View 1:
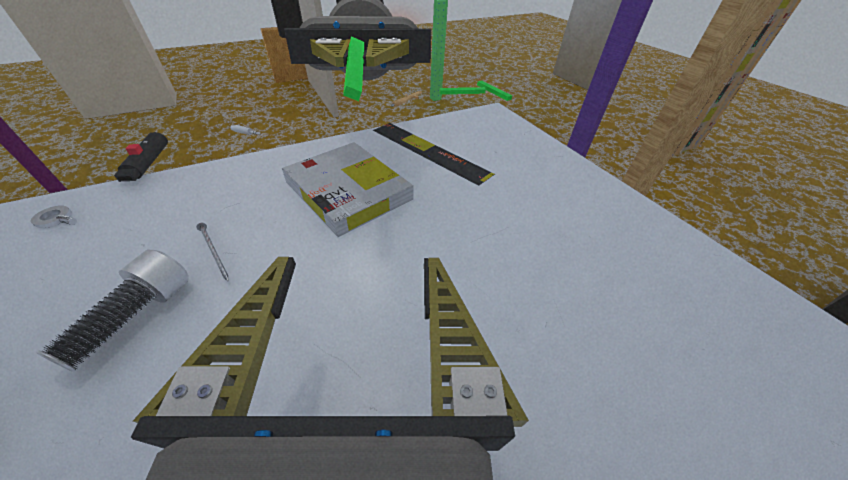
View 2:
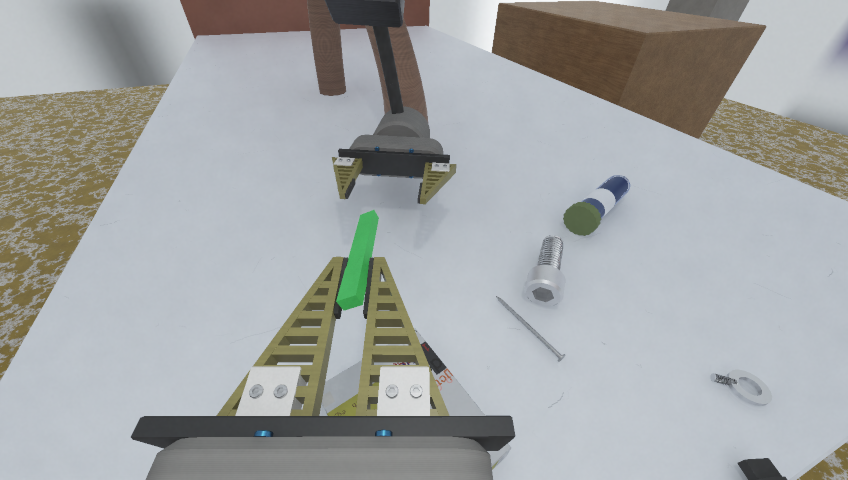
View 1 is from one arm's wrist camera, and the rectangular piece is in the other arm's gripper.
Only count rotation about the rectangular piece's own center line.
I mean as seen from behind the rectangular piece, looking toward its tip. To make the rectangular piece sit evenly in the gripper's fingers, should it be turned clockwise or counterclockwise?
Clockwise
